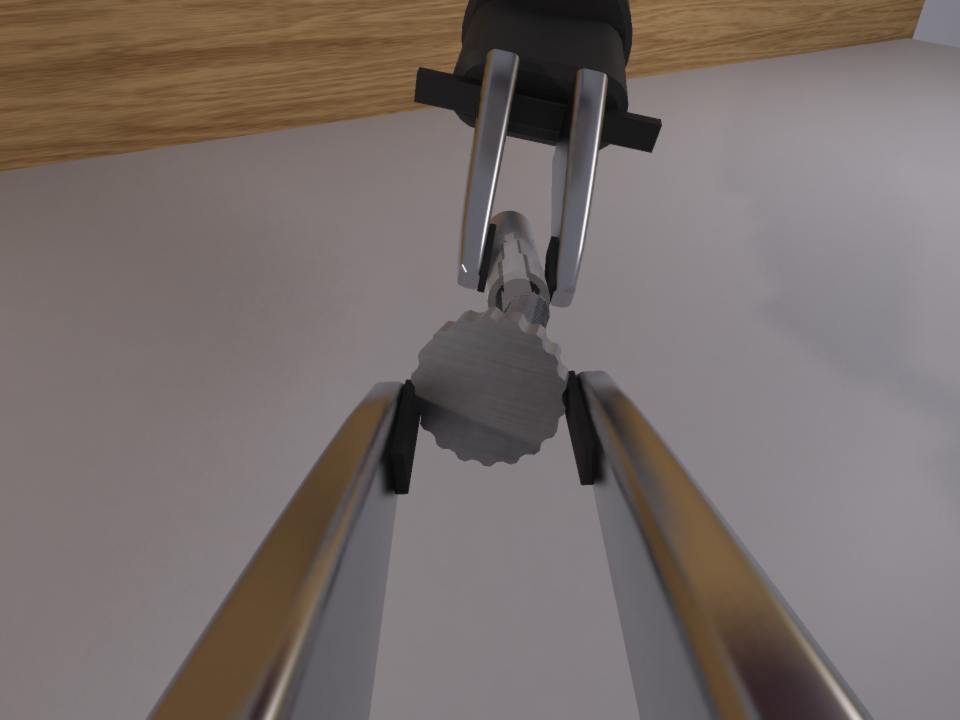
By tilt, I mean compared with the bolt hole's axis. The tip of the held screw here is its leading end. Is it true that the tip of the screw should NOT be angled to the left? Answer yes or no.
no

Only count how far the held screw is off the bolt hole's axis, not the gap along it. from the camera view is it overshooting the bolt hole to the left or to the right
to the right

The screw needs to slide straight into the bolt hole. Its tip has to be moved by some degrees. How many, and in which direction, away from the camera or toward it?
10 degrees, toward the camera.

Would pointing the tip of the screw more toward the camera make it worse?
No

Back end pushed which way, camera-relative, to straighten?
Away from the camera.
